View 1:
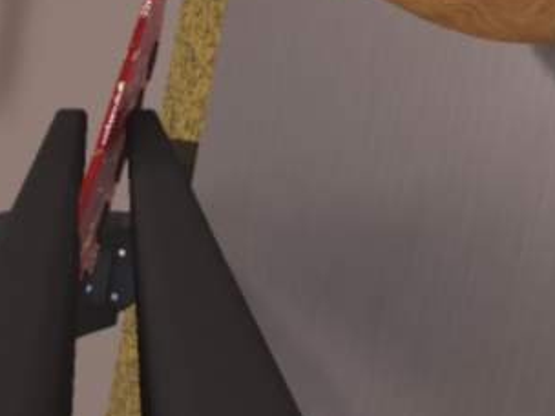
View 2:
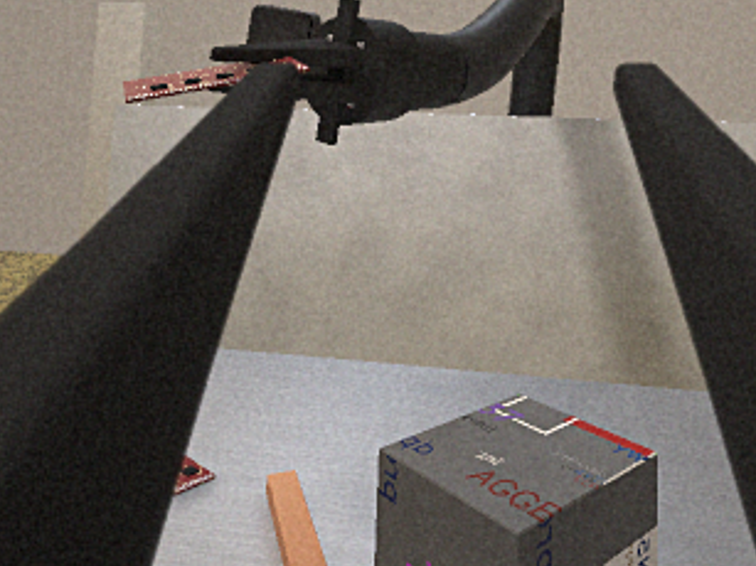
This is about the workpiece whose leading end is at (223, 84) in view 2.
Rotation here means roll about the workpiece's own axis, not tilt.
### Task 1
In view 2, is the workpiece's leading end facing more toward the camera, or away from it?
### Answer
toward
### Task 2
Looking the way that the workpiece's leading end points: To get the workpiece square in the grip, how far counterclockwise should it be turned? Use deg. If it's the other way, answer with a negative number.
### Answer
17
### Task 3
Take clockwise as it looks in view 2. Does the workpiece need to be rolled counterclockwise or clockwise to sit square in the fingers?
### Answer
clockwise
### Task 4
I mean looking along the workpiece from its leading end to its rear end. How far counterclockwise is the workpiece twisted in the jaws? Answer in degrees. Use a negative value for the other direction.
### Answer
17
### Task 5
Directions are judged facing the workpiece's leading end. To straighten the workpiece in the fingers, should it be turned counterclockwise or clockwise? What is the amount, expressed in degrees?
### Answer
clockwise, 17°
